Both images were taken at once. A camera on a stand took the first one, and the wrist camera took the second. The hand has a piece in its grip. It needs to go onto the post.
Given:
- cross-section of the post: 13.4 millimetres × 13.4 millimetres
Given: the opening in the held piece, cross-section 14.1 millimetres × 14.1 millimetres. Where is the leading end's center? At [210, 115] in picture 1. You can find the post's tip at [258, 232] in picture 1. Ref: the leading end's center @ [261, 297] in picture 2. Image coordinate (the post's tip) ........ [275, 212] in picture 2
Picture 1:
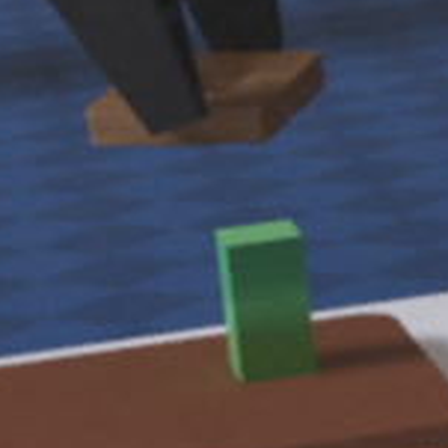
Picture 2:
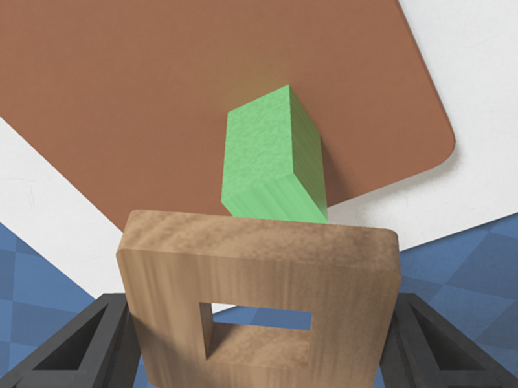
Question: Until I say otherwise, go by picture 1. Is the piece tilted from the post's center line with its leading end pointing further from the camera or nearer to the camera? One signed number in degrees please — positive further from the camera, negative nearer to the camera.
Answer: 6

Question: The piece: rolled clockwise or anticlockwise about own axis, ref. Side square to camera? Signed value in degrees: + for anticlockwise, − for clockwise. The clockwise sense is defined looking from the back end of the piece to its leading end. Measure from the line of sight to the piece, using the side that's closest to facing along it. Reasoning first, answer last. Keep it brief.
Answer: Across its leading end, its midline runs from [124, 116] to [298, 114]
Square to the camera, that would run from [117, 128] to [303, 103]
So it's rolled about 23° clockwise
Answer: -23

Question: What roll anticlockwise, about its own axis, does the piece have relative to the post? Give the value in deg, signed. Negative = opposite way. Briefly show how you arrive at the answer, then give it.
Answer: Across its leading end, its midline runs from [124, 116] to [298, 114]
Matched to the post, that would run from [118, 131] to [301, 100]
So it's rolled about 29° clockwise
Answer: -29

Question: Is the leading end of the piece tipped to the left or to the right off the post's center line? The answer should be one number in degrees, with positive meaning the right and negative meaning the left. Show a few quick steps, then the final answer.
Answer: Leading end at [210, 115]
10 mm back along its center line: [202, 60]
If it were straight, that would be at [203, 58]
The difference has a component of 1.2 px to the left
At about 5.82 px/mm, that's 1.2 / 5.82 = 0.2 mm
Its back end leans asin(0.2 / 10) = 1° that way, so its leading end points to the right
Answer: 1

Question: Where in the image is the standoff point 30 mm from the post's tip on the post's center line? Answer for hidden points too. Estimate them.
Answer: [239, 64]

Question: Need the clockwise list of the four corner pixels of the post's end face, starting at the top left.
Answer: [215, 230], [289, 219], [302, 235], [226, 246]

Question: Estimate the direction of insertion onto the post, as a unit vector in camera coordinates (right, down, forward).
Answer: [0.10, 0.95, 0.29]

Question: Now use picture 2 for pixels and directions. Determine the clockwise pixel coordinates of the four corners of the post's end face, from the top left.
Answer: [221, 201], [293, 172], [328, 223], [260, 248]

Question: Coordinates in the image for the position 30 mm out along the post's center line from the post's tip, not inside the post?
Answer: [278, 373]

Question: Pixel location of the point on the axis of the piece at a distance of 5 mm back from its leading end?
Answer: [257, 328]

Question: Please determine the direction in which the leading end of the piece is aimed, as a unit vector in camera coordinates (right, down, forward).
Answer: [0.11, -0.70, 0.71]

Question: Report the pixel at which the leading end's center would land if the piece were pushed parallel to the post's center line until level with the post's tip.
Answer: [262, 189]

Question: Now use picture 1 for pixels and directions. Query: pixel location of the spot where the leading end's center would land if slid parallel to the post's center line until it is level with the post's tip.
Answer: [224, 236]

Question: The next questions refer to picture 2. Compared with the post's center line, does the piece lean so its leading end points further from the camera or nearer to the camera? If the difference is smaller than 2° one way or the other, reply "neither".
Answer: neither
